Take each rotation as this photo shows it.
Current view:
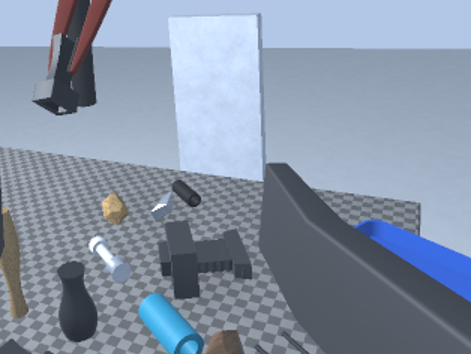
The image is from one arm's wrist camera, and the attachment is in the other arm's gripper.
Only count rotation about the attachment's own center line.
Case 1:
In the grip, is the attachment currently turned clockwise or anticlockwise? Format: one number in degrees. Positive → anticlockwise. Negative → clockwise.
19.1

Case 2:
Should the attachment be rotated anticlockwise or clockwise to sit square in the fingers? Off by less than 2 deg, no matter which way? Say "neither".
Clockwise
